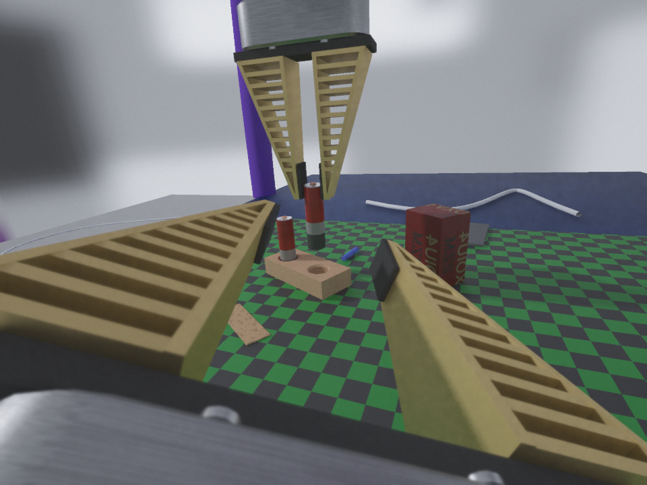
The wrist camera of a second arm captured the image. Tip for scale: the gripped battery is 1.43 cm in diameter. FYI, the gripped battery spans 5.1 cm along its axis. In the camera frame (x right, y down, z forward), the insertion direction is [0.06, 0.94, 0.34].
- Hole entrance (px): [318, 269]
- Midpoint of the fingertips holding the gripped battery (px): [314, 197]
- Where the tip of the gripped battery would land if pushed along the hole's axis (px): [318, 269]
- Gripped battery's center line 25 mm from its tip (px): [315, 216]
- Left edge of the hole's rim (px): [308, 269]
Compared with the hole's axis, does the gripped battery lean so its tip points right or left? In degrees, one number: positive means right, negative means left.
-1
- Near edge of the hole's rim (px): [319, 273]
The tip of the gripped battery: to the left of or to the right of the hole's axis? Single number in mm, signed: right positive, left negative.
-0.4
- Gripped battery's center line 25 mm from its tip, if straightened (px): [314, 216]
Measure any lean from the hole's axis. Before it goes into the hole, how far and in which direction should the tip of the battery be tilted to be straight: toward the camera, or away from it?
5° toward the camera
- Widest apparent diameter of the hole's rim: 20 px
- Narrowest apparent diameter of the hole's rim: 8 px
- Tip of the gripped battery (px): [316, 246]
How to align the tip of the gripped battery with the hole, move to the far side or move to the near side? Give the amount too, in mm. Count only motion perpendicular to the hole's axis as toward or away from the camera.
0.9 mm to the far side
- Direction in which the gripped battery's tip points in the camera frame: [0.04, 0.91, 0.42]
